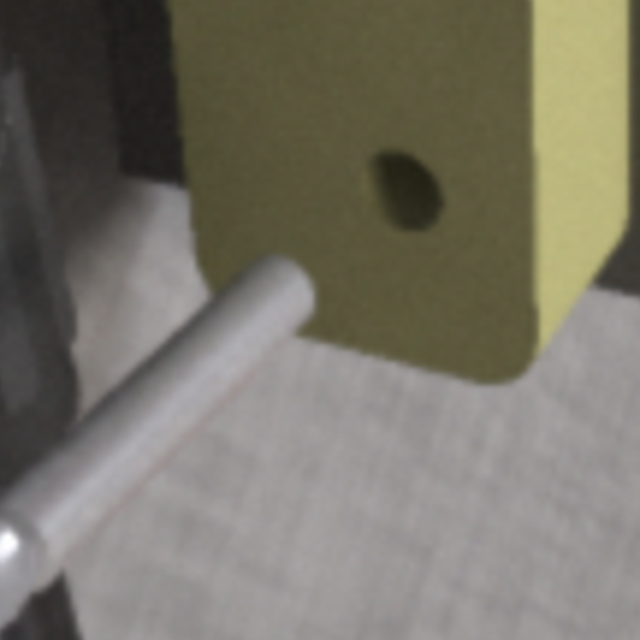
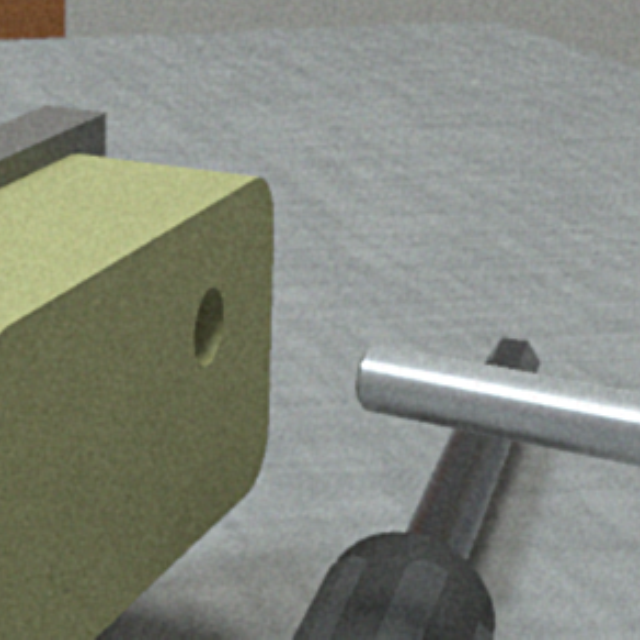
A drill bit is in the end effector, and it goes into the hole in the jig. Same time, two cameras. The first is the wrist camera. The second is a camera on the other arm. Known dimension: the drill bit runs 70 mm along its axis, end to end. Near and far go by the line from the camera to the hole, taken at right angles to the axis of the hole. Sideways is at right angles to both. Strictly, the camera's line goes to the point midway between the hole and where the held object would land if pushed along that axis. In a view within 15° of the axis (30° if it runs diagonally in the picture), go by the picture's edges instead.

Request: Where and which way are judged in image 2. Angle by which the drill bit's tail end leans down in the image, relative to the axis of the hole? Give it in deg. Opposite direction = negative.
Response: +1
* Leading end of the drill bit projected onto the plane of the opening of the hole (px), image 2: (208, 348)
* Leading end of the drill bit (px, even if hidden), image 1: (282, 287)
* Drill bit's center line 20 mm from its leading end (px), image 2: (602, 422)
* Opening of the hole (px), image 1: (401, 191)
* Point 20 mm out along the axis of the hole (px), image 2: (429, 364)
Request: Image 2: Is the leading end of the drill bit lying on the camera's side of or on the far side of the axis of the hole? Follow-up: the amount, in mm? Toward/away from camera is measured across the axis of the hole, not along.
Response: Far side, 0.6 mm
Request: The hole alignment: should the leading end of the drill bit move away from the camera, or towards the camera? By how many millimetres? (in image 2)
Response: Towards, 0.6 mm
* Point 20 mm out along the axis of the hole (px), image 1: (268, 337)
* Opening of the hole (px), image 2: (209, 326)
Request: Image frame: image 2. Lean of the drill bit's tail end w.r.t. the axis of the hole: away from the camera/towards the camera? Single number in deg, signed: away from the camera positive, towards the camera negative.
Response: -4
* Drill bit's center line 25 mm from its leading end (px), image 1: (71, 491)
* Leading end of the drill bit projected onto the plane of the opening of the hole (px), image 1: (378, 185)
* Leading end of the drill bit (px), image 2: (365, 376)
